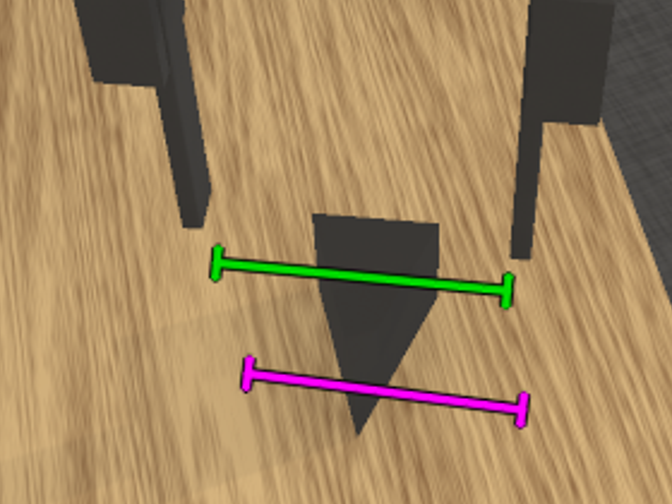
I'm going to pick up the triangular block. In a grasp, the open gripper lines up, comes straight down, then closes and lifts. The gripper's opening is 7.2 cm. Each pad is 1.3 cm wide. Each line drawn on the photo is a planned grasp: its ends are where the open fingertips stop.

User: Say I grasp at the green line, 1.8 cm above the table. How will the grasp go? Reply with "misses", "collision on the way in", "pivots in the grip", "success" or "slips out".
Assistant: success
